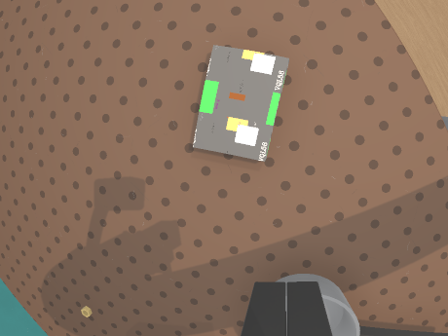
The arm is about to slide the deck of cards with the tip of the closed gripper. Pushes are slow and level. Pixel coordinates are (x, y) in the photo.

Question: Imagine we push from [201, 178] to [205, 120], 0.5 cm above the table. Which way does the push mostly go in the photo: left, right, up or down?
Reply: up

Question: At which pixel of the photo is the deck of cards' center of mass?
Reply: [240, 102]

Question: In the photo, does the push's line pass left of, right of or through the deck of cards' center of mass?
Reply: Left of it

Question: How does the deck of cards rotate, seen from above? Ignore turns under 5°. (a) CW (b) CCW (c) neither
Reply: a
